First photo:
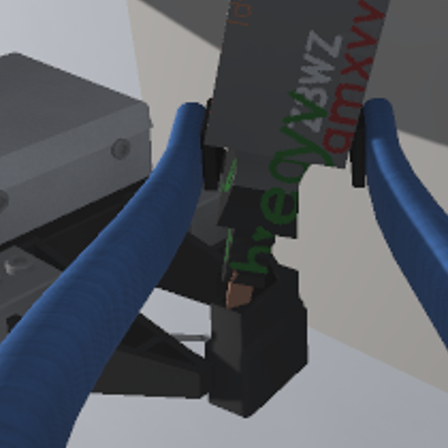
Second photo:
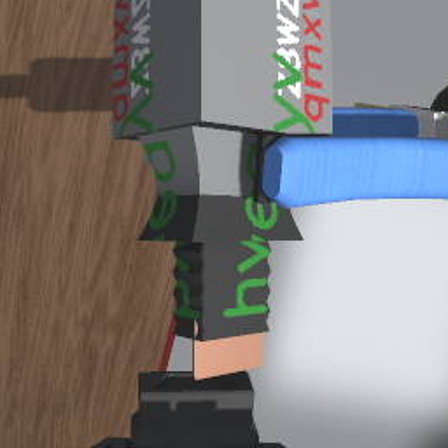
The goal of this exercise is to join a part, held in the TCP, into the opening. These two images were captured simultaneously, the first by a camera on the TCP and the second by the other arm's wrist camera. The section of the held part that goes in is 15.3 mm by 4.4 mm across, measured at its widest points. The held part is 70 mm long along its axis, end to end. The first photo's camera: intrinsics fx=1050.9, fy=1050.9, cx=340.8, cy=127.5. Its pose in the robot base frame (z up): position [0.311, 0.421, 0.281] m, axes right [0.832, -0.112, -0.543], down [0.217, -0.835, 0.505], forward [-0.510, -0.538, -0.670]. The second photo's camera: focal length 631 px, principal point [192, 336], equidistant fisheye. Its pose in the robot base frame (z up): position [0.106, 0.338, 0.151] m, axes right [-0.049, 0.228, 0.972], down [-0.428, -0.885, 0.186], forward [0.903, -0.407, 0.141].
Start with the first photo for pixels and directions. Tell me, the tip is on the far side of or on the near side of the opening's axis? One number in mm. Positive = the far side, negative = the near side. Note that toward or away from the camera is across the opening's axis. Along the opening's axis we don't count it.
-3.1

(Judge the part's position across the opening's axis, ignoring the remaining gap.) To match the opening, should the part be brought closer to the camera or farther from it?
Farther

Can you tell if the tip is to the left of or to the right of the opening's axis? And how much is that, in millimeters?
3.0 mm left

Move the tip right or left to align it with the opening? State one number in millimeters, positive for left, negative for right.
-3.0

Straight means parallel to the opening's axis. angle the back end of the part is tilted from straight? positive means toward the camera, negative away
+9°

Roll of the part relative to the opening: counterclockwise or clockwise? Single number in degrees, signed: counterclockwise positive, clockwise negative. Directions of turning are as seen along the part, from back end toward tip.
33

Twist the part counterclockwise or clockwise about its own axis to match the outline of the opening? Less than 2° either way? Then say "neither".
clockwise
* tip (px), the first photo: [239, 285]
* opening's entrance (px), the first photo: [255, 286]
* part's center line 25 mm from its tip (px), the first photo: [263, 179]
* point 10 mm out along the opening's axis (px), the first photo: [253, 241]
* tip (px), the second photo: [221, 370]
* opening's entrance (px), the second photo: [195, 381]
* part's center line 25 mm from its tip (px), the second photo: [222, 222]
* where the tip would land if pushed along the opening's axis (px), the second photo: [221, 382]
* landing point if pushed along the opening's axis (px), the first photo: [240, 295]
